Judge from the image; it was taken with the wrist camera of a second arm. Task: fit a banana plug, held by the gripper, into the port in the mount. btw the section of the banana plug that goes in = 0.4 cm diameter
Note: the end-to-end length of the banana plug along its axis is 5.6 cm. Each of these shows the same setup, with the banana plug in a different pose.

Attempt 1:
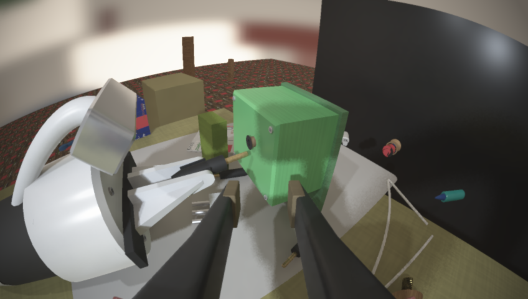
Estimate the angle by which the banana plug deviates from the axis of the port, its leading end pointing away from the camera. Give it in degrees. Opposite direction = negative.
-2

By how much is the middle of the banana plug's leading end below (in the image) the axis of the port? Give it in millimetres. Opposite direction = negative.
7.3

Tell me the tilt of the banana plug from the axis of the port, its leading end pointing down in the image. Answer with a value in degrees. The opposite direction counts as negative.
-7

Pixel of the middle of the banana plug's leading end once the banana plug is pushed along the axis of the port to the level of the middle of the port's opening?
x=249, y=152

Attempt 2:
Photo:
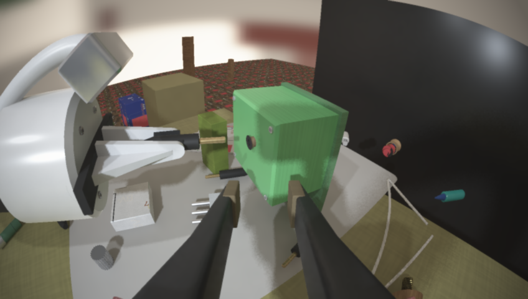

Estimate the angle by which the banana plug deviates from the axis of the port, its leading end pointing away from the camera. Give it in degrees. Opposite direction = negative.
-12

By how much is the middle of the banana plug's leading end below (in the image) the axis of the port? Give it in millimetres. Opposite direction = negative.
-5.1

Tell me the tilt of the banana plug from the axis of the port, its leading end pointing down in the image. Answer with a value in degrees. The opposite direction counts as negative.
8

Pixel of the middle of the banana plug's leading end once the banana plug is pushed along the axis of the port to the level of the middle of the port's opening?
x=248, y=135

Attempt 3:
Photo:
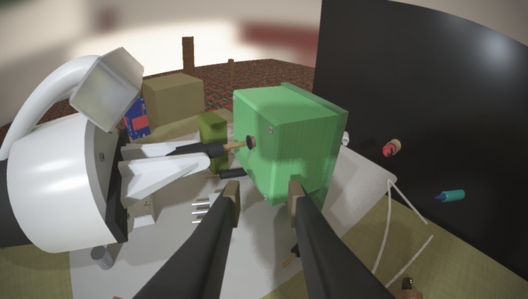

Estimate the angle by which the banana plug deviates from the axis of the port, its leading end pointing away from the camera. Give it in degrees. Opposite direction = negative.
0

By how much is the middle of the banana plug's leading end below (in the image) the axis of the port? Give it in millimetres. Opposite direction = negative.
0.0

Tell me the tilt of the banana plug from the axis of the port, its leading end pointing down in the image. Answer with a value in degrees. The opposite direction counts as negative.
0

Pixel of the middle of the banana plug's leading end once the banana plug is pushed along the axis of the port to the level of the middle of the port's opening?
x=248, y=142

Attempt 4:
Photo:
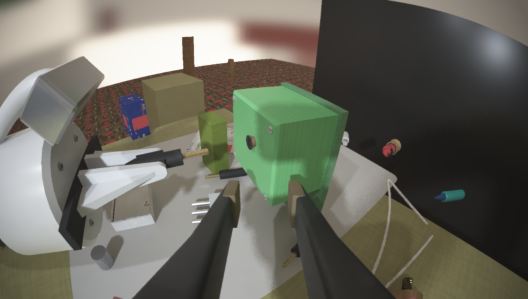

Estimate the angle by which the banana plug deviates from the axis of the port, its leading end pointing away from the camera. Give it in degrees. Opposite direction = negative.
0

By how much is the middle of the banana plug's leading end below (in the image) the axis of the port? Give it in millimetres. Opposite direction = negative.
0.0

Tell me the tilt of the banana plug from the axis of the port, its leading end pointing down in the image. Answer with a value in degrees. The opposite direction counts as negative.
0

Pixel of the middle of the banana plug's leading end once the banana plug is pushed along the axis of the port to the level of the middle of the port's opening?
x=249, y=142

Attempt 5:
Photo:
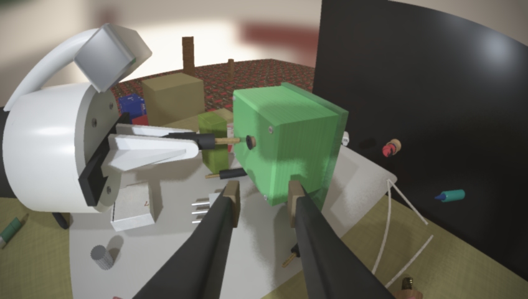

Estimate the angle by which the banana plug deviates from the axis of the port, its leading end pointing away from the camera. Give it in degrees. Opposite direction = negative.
-2

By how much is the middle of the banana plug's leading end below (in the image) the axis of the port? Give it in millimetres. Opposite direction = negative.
-2.6

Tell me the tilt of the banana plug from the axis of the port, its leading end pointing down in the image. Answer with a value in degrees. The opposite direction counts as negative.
9

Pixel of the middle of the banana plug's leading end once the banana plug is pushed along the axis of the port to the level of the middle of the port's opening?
x=248, y=138

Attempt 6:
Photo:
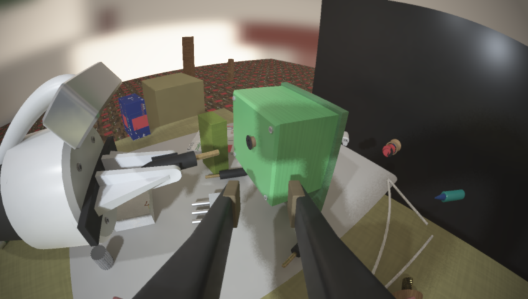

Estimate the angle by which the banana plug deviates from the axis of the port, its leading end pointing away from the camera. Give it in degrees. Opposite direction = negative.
3

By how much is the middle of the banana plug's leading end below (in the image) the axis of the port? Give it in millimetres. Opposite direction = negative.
2.2

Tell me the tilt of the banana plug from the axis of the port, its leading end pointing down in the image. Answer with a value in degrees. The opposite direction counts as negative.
-2

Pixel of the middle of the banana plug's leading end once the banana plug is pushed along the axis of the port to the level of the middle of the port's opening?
x=245, y=146

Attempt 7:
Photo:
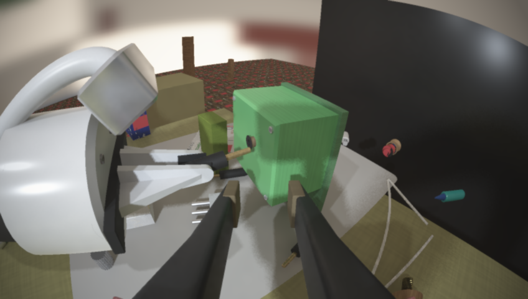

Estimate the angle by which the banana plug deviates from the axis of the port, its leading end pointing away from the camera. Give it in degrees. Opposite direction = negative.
-6

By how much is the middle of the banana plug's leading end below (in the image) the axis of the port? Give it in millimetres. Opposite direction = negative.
4.9

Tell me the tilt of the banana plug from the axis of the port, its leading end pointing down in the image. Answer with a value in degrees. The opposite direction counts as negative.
-6

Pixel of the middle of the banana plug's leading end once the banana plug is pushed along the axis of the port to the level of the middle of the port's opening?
x=254, y=148
